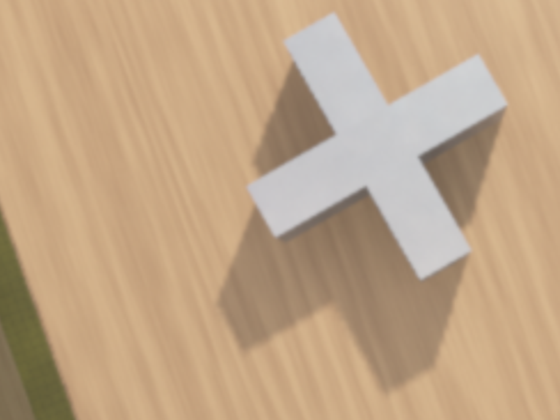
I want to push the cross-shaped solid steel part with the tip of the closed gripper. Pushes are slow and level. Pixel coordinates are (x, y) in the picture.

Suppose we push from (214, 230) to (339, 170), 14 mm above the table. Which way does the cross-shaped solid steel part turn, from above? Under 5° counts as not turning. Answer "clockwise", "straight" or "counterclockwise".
straight
